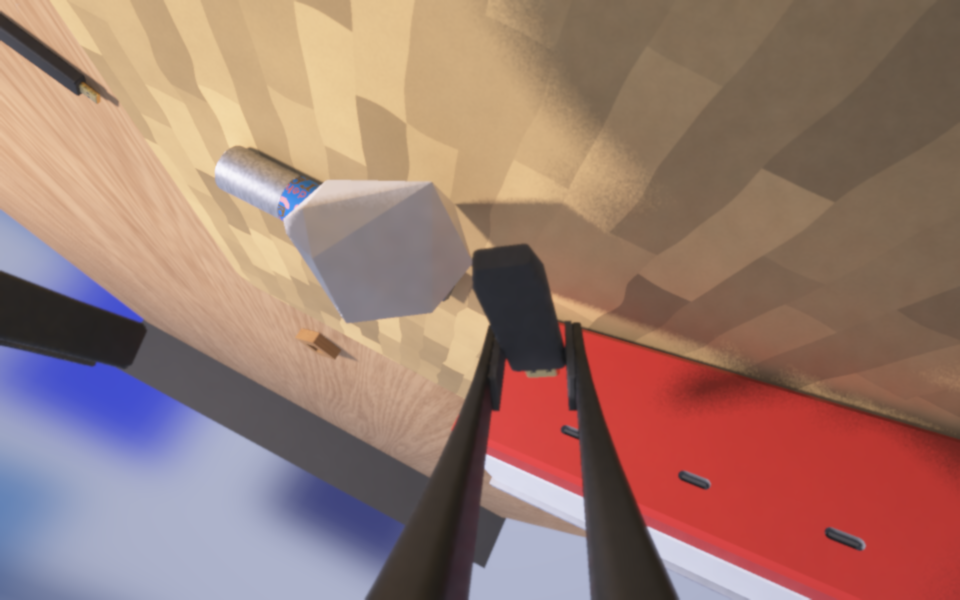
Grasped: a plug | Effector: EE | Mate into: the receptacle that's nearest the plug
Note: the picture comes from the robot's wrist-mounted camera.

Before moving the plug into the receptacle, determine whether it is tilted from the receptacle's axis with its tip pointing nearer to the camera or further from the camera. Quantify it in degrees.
1 degree further
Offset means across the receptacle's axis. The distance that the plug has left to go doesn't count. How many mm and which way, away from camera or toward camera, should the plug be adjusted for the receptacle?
2.2 mm away from the camera.
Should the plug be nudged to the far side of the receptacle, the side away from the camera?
Yes
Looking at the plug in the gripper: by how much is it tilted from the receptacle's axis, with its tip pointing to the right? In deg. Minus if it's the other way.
-1
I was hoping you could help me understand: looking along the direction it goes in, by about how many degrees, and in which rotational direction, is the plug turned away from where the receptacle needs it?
24° counterclockwise
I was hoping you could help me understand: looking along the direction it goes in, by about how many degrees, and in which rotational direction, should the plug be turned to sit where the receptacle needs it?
24° clockwise
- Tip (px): [542, 372]
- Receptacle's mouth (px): [573, 432]
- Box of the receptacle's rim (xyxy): [560, 424, 587, 441]
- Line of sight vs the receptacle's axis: 19 degrees
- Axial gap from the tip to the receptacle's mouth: 52.7 mm
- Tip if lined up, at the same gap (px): [548, 361]
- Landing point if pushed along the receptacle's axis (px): [569, 441]
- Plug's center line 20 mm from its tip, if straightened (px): [527, 332]
